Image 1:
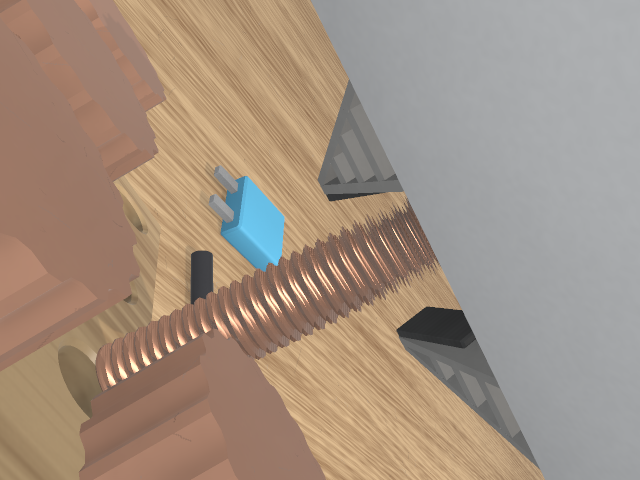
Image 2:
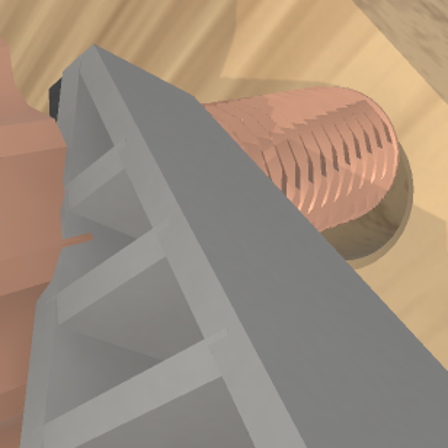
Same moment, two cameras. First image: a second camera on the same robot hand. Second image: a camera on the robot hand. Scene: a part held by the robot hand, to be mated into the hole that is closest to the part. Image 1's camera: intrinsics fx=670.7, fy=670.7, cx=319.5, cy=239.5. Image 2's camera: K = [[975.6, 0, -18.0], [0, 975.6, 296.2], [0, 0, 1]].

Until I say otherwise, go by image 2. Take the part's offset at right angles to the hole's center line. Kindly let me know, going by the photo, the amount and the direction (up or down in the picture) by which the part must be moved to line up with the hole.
Down, 4 mm
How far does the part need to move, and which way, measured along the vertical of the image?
4 mm toward the bottom
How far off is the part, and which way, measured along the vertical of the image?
4 mm toward the top
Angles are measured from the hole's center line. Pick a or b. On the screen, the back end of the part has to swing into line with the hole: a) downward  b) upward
b
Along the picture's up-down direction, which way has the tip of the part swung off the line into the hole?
Upward
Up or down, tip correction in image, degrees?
Down 4°
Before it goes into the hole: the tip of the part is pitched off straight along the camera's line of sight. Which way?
Away from the lens
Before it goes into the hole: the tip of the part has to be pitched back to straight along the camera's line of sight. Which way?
Toward the lens
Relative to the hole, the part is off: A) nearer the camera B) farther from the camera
A
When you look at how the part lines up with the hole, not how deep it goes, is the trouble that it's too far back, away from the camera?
No
